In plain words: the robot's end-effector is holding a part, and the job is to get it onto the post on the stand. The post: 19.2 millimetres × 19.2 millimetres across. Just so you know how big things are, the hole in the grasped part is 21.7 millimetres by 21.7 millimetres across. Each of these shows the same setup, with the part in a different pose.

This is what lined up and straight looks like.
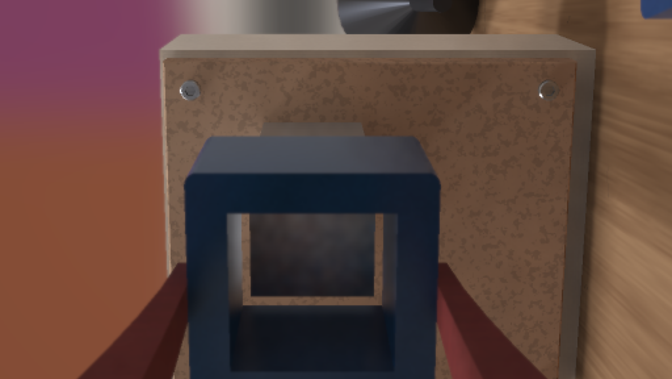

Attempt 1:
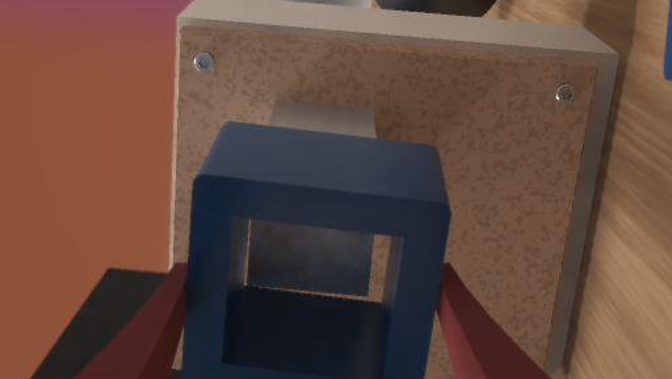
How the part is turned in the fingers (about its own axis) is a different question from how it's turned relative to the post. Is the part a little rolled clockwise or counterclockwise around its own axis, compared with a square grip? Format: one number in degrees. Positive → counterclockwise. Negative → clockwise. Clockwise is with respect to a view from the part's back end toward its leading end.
-5.7
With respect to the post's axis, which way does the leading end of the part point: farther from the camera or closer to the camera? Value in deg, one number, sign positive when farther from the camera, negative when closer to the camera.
-1.3
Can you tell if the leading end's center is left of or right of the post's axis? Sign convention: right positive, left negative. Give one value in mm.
1.1
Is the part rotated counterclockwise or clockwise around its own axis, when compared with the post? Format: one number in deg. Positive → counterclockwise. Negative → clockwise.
-1.3
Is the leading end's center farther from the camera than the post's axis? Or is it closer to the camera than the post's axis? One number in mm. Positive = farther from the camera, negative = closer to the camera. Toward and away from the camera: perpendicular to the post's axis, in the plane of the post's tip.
-1.5
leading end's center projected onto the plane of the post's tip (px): [319, 227]

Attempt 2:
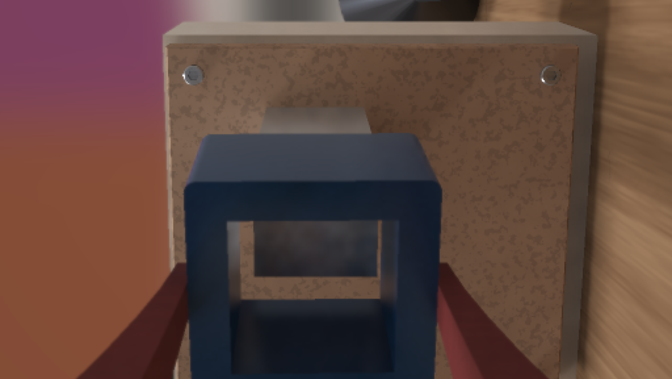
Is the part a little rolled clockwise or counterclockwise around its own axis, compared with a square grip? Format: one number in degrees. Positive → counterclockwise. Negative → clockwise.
0.0
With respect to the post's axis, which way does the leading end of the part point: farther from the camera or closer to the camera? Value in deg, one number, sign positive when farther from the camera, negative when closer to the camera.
-3.9
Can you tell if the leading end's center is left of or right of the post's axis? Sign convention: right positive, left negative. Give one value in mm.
-0.8
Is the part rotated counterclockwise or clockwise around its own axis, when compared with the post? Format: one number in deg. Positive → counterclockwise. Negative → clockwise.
0.0
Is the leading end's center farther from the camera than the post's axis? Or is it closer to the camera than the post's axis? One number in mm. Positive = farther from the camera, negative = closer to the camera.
2.1
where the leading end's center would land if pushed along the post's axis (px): [310, 231]

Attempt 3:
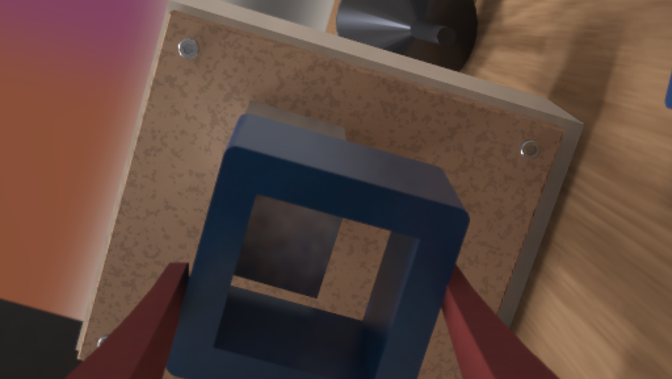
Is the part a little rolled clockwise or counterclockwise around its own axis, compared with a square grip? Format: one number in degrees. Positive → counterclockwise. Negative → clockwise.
-16.0
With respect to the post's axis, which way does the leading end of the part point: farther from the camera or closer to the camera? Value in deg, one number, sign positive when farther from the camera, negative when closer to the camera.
0.0
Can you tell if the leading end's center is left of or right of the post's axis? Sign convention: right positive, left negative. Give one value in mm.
6.2
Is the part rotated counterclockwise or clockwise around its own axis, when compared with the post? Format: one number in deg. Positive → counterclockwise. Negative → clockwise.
0.7
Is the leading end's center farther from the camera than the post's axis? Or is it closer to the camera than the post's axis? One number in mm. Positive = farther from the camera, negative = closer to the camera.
1.7
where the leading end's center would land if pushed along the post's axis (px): [314, 238]

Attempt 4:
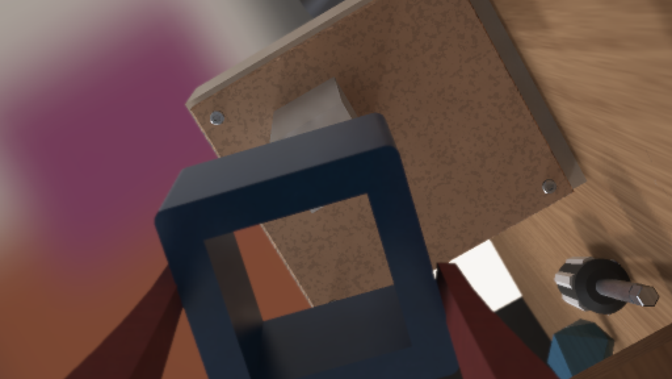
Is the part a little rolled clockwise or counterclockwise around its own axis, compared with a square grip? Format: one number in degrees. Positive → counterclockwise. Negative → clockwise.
16.6
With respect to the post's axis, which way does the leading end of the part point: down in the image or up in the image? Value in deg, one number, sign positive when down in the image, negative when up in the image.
-0.6
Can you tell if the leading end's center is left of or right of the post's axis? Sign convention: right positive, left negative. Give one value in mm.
-5.0
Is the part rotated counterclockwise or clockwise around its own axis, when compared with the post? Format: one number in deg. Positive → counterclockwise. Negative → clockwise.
-13.7
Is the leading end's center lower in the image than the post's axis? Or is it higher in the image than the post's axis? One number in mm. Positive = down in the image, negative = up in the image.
-3.8
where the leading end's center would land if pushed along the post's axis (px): [304, 142]

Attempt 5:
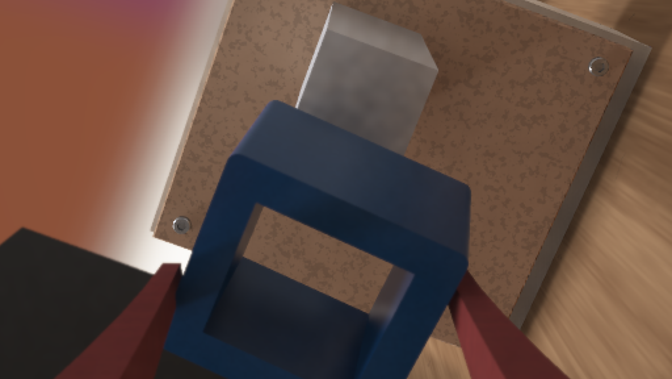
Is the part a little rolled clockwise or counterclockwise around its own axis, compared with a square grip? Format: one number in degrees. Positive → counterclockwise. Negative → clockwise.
-21.6
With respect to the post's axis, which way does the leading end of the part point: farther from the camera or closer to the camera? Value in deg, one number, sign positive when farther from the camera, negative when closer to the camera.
-6.7
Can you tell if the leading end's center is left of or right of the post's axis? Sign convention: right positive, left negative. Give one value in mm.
-4.1
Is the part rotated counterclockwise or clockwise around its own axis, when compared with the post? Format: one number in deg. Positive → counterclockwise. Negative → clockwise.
-2.3
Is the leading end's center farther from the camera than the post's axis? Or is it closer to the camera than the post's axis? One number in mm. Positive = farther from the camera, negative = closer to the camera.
16.5
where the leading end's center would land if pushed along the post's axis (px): [333, 199]

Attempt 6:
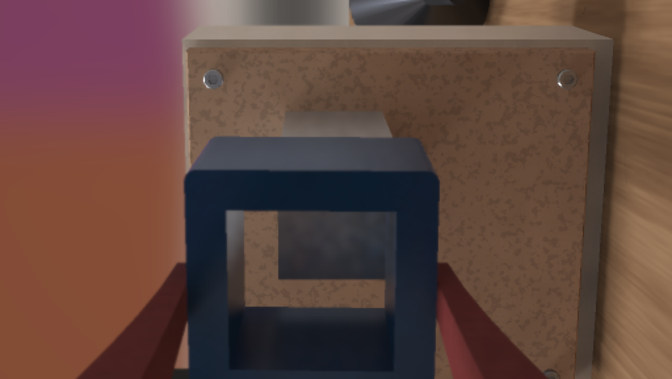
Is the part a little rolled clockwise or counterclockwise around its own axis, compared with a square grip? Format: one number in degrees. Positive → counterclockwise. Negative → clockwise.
0.0
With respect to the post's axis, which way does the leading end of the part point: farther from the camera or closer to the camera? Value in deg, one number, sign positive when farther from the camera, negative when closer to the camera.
1.2
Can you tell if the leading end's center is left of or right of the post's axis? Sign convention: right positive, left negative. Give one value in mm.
-4.0
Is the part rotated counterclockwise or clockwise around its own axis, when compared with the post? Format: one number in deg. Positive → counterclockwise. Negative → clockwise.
0.0
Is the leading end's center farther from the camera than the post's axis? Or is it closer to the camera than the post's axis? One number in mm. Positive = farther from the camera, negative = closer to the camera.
1.9
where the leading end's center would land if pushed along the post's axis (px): [314, 234]

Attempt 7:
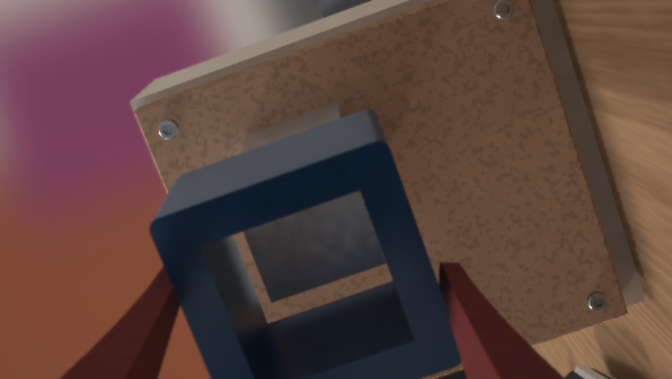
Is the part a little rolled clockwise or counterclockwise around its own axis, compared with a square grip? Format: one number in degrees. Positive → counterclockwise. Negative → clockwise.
20.0
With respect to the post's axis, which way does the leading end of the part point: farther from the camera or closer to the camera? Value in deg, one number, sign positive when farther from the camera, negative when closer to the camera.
0.0
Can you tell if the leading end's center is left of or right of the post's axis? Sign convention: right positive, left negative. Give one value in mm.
0.3
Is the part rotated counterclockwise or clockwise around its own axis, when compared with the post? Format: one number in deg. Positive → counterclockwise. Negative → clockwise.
0.0
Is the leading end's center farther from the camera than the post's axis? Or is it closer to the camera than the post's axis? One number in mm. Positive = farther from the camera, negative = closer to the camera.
0.9
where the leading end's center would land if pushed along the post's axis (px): [309, 234]
